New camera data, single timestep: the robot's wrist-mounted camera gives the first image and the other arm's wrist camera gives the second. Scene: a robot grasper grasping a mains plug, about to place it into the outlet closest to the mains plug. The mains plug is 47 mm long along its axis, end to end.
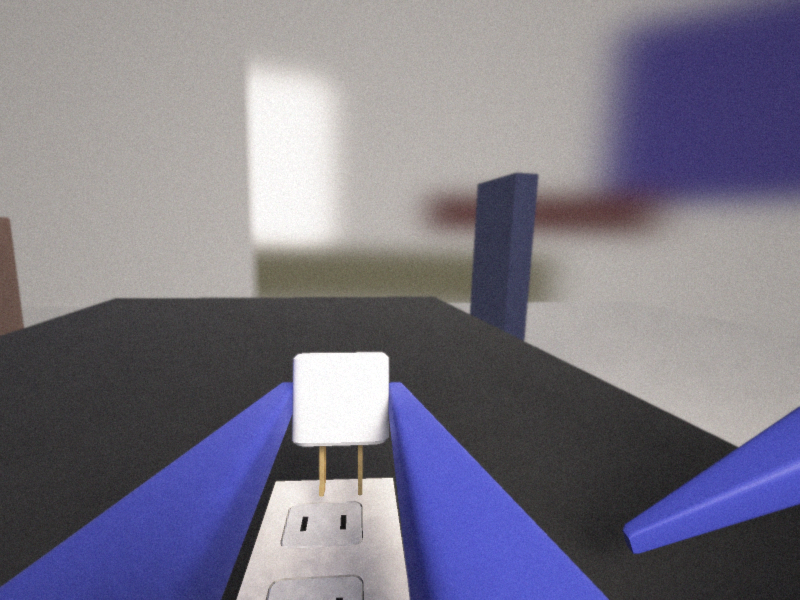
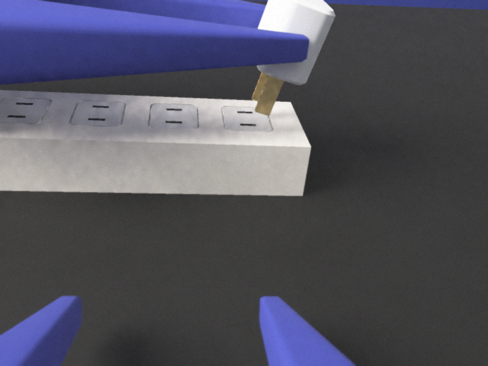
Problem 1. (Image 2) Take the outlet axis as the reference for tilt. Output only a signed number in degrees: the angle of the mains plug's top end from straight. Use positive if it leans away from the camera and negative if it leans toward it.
3
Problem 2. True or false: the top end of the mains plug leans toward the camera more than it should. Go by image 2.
False
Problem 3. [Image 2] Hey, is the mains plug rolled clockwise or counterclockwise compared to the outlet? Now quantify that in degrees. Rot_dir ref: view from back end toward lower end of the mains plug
1 deg clockwise
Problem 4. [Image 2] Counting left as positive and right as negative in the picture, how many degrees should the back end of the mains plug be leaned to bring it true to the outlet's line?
15°
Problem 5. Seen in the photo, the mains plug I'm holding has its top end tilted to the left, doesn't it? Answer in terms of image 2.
No
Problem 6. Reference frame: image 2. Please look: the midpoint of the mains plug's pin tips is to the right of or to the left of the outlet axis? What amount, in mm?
5.2 mm right
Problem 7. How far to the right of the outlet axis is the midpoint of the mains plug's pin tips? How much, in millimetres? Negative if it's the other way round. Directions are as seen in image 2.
5.2
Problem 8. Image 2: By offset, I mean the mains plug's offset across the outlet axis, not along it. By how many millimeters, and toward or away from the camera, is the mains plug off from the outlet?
4.7 mm toward the camera.
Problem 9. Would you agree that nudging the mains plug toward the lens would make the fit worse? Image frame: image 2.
Yes
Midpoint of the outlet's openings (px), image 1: (323, 522)
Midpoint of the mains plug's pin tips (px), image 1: (341, 492)
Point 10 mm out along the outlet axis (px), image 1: (323, 495)
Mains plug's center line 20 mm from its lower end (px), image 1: (341, 432)
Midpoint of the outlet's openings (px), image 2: (246, 118)
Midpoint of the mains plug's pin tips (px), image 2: (260, 107)
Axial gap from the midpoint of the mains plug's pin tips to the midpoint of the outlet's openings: 7.6 mm
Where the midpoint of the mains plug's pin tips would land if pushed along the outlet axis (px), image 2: (258, 124)
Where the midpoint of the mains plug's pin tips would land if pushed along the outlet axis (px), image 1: (341, 512)
